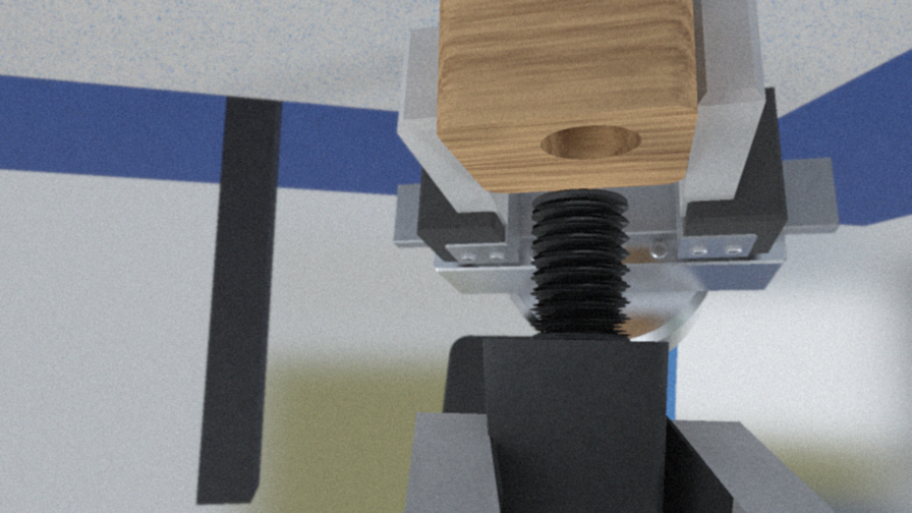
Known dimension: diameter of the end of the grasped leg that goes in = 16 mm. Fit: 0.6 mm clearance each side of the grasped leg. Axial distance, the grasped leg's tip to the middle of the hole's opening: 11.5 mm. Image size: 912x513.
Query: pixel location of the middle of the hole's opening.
[590, 143]

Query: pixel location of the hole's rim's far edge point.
[589, 159]

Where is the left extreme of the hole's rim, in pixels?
[540, 146]

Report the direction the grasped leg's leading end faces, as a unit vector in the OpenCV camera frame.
[0.03, -0.98, 0.17]

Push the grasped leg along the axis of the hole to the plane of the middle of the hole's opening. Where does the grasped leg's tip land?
[578, 133]

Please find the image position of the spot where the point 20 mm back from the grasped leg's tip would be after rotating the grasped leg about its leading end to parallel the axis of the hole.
[581, 323]

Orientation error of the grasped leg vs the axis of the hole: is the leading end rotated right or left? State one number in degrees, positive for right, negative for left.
0.5

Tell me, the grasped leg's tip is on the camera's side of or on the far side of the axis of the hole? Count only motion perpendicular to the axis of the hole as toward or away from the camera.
Camera's side

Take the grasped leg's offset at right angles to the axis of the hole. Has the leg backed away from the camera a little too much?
No
